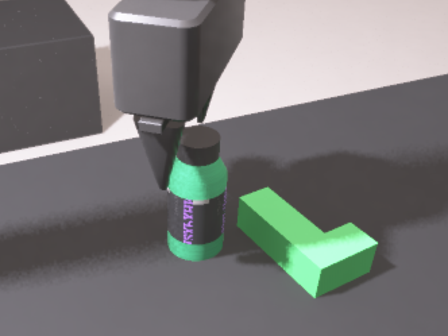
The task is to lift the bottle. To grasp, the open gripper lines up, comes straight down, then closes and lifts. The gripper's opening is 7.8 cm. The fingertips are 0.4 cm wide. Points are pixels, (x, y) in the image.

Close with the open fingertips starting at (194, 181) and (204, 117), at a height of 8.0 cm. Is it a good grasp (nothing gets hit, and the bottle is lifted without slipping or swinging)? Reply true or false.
true
